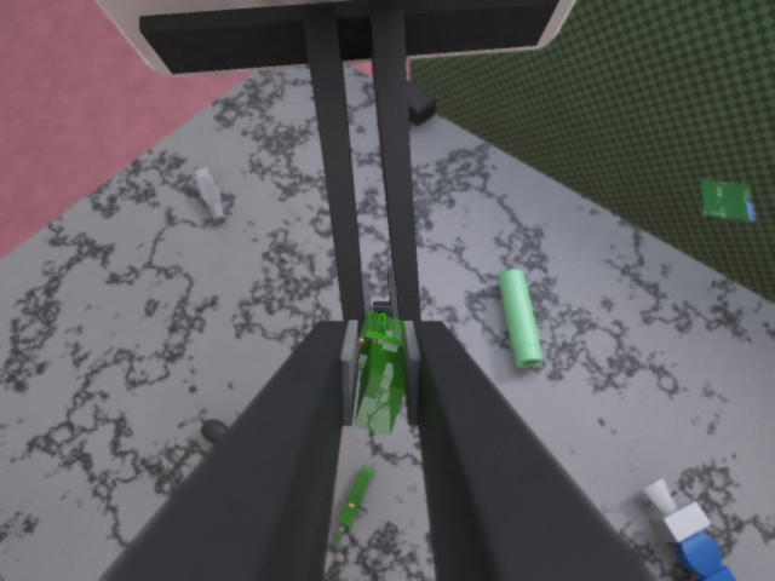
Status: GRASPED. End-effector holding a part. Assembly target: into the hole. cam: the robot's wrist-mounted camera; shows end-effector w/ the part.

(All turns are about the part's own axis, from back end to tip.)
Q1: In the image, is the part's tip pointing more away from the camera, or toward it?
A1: Away

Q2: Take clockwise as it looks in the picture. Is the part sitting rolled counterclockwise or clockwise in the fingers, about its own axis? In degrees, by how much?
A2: Clockwise, 17 deg

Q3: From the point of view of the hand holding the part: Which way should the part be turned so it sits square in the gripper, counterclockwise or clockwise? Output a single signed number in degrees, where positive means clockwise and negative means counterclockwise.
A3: -17
